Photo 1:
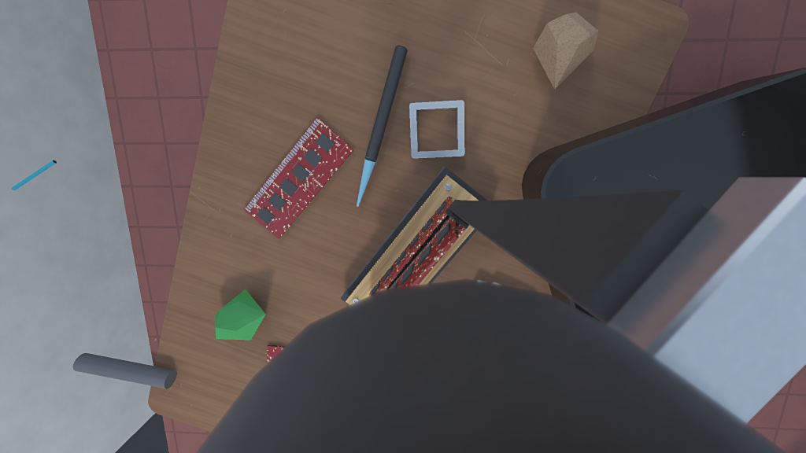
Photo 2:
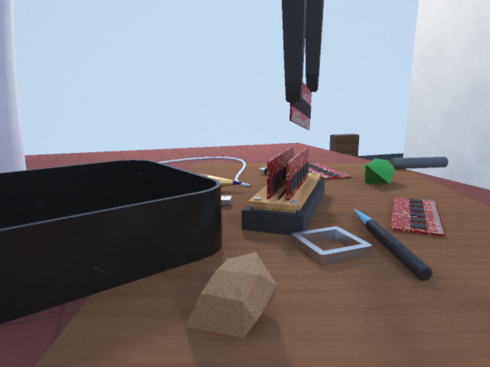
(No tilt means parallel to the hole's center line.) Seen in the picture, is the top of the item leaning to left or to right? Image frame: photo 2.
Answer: right

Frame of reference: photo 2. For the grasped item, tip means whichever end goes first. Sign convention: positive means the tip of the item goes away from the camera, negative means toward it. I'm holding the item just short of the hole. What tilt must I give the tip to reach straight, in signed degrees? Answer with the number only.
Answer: 9

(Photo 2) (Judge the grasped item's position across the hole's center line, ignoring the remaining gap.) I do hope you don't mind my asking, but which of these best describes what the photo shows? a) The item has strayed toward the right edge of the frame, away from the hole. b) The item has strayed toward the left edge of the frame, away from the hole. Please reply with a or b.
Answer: a

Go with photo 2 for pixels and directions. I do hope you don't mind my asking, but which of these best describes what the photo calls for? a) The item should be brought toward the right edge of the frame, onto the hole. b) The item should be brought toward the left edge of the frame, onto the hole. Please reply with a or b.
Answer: b

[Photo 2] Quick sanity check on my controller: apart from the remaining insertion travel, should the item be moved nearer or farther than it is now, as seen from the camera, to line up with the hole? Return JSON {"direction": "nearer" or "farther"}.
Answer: {"direction": "farther"}

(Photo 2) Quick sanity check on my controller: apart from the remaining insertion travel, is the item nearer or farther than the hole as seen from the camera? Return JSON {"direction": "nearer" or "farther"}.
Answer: {"direction": "nearer"}

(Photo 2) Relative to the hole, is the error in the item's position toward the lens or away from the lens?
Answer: Toward the lens
